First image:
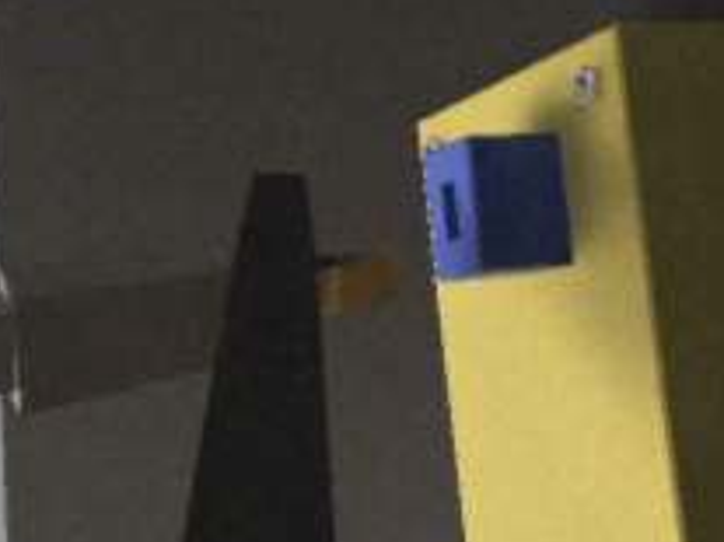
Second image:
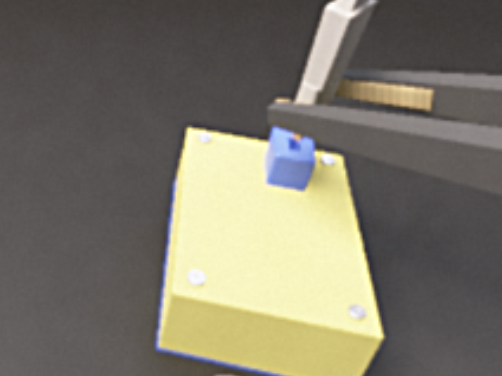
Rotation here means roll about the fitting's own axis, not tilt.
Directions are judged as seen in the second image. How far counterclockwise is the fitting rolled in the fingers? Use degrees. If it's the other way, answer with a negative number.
3
